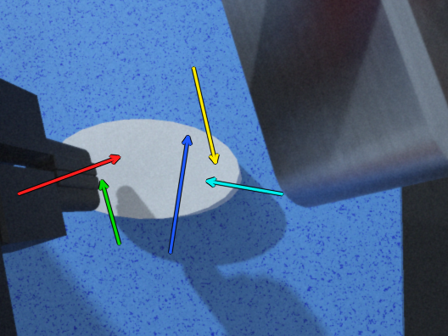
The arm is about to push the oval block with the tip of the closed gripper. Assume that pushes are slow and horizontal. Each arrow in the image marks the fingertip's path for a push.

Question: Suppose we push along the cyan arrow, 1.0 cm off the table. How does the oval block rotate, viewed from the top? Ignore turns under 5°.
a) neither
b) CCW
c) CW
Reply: a
